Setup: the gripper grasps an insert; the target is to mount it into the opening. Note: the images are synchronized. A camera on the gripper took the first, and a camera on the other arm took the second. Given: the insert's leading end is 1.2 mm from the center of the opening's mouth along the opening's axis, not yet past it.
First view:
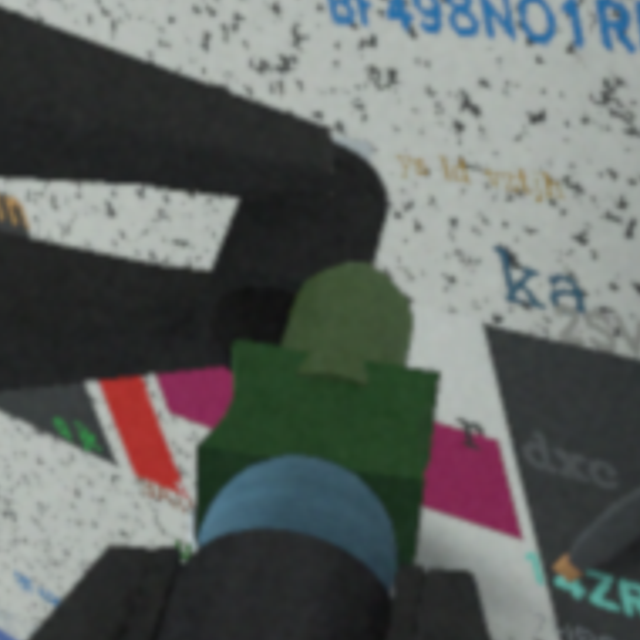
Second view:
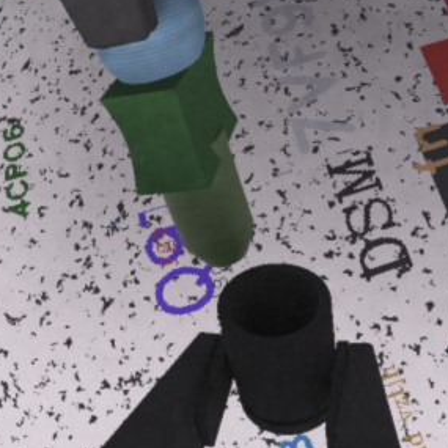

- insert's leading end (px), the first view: (359, 294)
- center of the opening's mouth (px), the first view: (272, 333)
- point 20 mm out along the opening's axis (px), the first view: (224, 484)
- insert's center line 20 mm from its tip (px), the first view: (328, 423)
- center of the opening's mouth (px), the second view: (273, 302)
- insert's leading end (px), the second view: (225, 251)
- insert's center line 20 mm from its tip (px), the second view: (184, 139)
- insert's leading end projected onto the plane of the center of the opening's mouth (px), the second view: (226, 257)
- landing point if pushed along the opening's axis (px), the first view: (362, 286)
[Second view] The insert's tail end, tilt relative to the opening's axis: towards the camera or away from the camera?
away
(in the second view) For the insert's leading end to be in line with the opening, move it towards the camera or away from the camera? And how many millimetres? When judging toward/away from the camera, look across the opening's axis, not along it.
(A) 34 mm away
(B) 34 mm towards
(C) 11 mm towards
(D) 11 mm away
C
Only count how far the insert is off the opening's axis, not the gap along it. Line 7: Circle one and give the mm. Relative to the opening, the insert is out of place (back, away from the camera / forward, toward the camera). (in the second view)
Back, away from the camera, 11 mm
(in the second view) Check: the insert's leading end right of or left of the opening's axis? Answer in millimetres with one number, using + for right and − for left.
-6
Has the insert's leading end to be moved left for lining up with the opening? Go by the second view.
no
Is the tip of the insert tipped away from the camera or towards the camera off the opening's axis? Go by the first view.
away
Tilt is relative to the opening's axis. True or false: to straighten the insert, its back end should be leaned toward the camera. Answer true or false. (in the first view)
false
